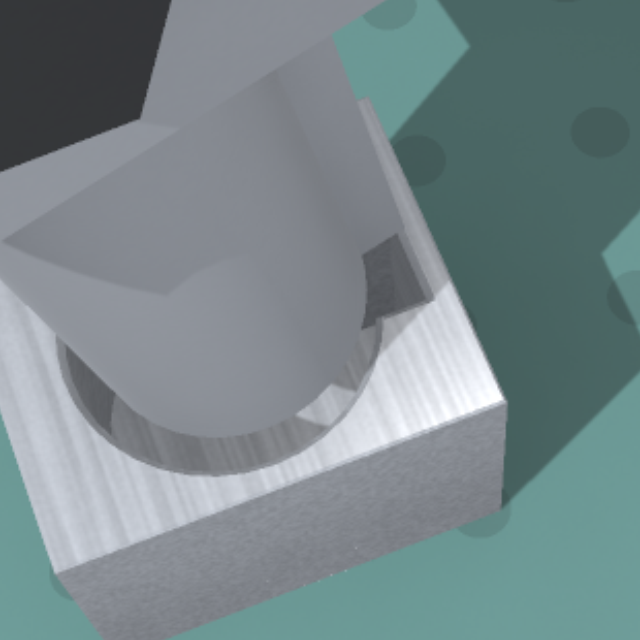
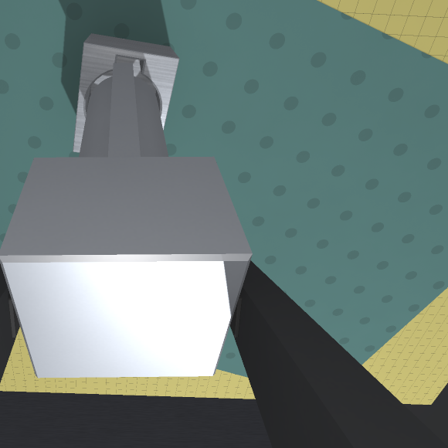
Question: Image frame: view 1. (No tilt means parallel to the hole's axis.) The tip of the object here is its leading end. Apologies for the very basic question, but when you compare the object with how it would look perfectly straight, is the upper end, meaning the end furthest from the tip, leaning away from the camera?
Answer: No

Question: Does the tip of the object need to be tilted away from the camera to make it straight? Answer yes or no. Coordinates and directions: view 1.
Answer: no

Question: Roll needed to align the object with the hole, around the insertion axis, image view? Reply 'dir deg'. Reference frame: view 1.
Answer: cw 9.0

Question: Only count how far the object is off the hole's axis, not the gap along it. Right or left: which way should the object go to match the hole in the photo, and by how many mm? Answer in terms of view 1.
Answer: Left, 1.8 mm

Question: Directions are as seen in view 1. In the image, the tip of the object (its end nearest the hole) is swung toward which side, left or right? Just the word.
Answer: right

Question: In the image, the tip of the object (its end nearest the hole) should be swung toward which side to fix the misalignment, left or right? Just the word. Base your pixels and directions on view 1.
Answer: left

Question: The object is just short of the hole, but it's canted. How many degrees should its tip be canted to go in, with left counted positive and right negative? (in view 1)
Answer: +8.0°
